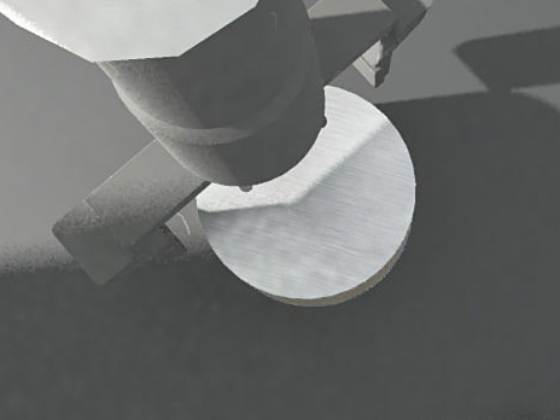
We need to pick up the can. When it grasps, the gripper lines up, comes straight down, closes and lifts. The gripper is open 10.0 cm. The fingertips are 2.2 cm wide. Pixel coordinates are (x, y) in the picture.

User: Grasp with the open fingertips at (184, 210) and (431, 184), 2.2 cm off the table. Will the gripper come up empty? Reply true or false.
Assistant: false
